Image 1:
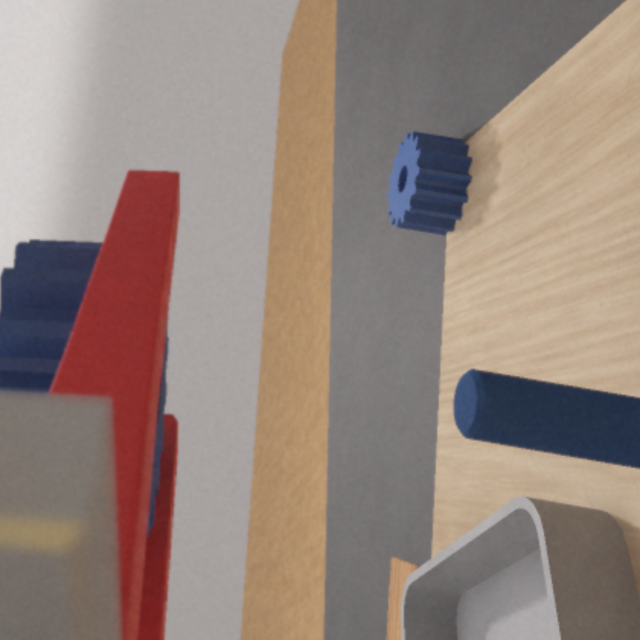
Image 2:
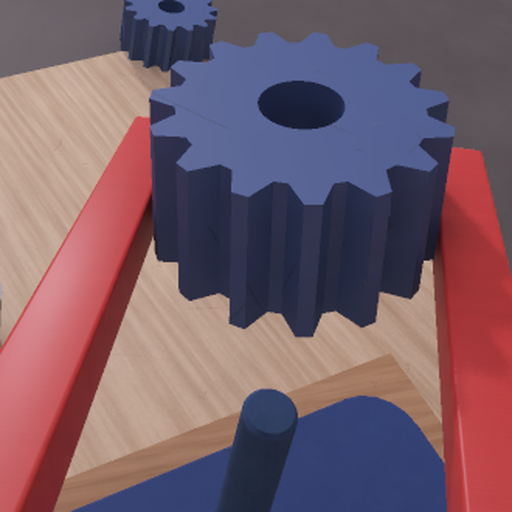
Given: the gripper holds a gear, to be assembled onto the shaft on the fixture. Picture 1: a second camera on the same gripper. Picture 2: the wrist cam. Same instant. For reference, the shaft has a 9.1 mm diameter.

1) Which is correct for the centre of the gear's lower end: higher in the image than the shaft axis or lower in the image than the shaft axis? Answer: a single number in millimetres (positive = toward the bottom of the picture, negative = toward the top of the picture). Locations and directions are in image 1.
4.4

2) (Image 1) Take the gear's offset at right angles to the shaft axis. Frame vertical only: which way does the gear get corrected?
Toward the top

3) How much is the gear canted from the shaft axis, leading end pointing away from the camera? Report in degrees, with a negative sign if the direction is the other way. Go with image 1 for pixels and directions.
-6

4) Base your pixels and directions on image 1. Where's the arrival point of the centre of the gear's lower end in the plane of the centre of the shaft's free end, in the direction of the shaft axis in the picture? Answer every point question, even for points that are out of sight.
(458, 436)

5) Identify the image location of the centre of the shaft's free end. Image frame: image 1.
(464, 402)

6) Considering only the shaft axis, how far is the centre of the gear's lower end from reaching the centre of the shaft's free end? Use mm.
40.4 mm

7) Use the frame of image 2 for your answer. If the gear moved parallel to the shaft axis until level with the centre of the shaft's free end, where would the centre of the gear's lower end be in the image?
(243, 416)

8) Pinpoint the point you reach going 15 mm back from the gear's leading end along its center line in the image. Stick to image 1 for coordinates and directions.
(48, 377)

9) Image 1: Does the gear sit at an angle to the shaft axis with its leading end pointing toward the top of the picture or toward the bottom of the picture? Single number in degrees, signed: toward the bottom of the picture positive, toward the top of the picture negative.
-6

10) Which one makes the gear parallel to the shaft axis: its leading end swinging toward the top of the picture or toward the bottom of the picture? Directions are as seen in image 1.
Down

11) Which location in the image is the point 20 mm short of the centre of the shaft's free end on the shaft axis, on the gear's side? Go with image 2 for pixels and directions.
(295, 324)

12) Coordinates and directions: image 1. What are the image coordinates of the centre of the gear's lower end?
(158, 384)

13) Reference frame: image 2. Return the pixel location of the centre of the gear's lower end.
(294, 224)

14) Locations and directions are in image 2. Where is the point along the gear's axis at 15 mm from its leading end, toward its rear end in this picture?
(299, 131)

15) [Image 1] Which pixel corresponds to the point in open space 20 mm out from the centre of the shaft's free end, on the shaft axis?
(315, 376)

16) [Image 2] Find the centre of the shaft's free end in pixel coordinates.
(270, 411)
